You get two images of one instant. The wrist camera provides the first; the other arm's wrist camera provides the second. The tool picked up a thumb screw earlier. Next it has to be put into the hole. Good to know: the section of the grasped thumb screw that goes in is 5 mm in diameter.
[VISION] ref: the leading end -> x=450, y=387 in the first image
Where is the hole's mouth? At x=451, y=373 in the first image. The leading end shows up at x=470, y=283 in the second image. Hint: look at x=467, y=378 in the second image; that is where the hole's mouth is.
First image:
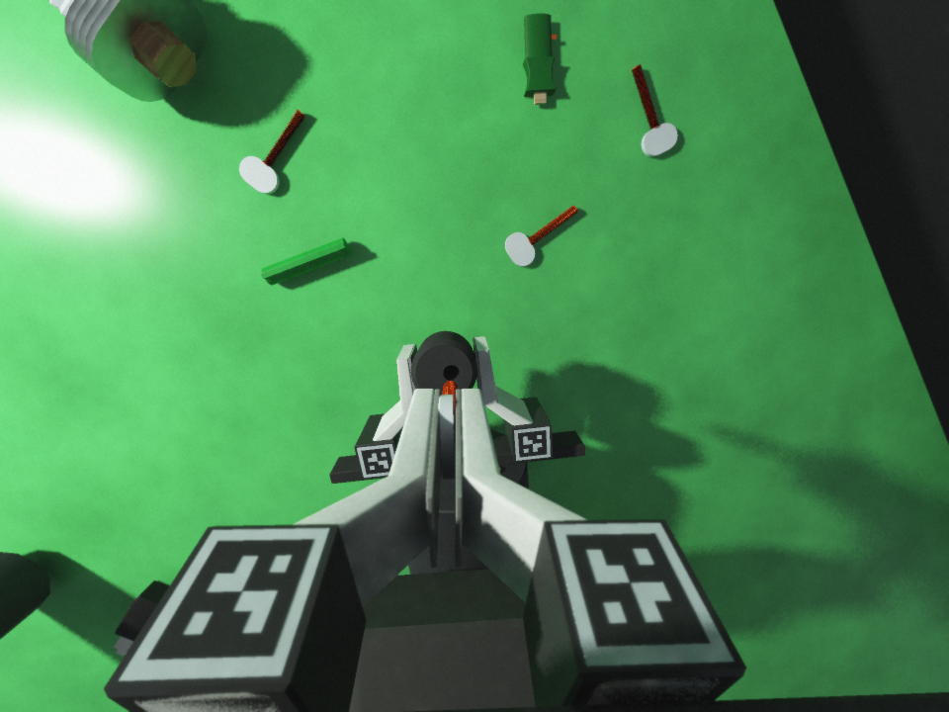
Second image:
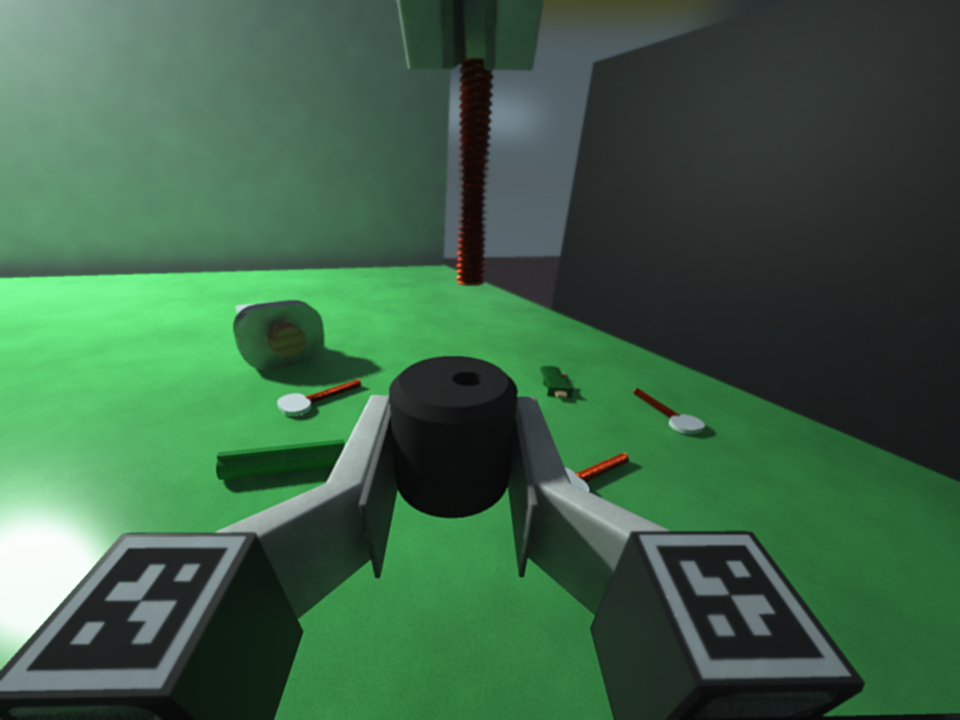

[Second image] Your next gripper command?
It's lined up and straight, so guide it straight in.
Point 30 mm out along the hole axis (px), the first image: x=449, y=398
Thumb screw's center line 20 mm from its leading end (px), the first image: x=449, y=409
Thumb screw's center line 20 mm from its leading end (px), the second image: x=474, y=152
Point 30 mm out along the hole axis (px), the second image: x=472, y=215
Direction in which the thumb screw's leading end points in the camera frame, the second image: [-0.03, 0.91, 0.42]
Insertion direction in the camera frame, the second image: [-0.03, 0.91, 0.42]
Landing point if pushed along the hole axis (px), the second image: x=467, y=378
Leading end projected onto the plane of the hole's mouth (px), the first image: x=451, y=373
